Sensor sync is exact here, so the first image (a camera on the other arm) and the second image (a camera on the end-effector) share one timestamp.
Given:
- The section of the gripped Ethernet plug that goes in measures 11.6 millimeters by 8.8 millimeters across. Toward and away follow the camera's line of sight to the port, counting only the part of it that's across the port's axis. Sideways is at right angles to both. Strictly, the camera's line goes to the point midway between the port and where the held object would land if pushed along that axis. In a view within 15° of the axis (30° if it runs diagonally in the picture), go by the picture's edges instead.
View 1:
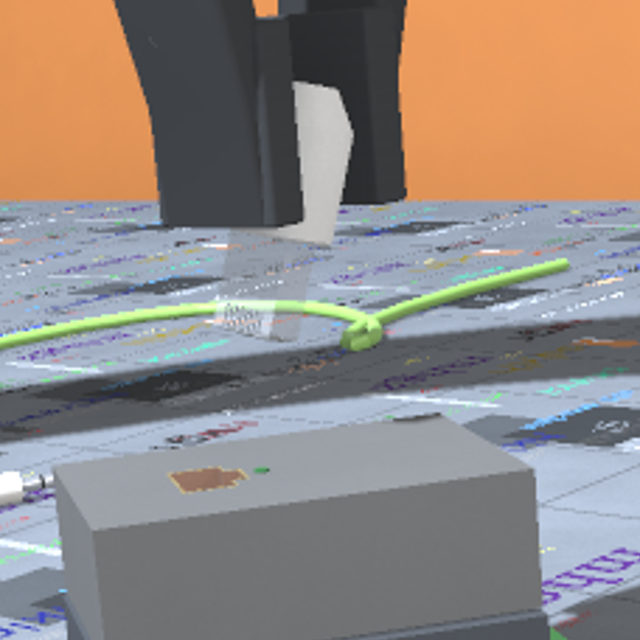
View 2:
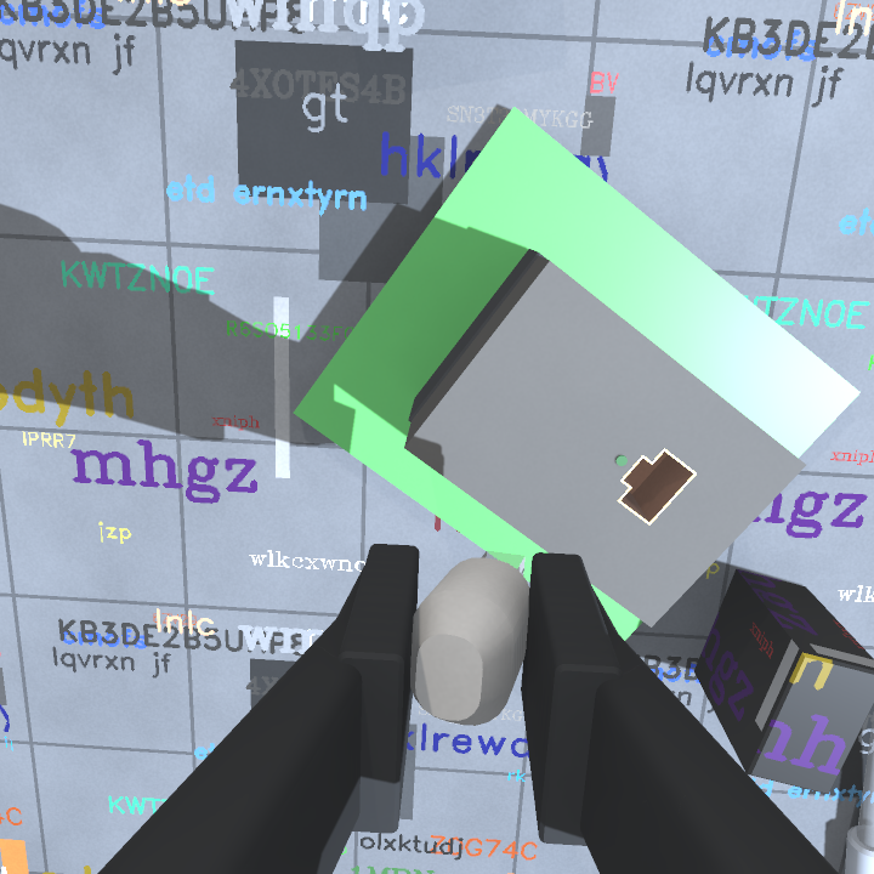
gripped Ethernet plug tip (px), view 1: (254, 334)
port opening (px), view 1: (202, 479)
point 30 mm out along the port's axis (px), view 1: (181, 265)
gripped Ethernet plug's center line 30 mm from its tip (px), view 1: (292, 136)
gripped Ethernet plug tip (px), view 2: (503, 585)
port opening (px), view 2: (656, 487)
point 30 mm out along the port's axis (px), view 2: (708, 557)
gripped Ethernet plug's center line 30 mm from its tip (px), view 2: (463, 652)
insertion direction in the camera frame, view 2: [0.03, -0.27, 0.96]
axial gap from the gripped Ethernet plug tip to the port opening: 14.7 mm
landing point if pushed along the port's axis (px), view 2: (499, 549)
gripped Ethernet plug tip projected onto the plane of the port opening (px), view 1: (263, 429)
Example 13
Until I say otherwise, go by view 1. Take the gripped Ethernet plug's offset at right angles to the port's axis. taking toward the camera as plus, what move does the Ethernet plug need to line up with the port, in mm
+29.8 mm
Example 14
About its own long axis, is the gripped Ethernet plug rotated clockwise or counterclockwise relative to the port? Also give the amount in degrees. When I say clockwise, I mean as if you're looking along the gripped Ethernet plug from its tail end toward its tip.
counterclockwise, 34°
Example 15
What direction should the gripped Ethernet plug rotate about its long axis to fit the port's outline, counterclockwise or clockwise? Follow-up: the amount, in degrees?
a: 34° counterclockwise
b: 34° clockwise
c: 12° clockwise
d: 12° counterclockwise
b
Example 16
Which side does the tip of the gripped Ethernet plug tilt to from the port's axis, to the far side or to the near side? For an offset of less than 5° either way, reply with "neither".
neither
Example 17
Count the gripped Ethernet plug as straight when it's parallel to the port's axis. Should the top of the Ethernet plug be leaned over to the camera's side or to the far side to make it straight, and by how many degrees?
To the camera's side, 4 degrees.
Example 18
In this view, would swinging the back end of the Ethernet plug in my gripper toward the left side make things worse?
No
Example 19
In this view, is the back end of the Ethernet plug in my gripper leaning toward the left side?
No
